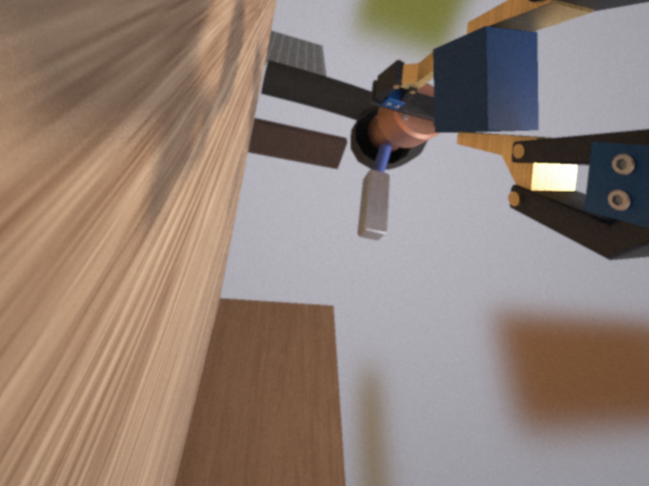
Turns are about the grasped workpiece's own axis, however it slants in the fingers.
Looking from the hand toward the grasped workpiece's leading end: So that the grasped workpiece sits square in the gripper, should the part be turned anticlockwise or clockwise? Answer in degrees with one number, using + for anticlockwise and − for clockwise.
-5

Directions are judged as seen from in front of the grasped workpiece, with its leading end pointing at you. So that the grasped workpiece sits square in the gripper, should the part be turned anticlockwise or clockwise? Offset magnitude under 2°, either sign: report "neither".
anticlockwise
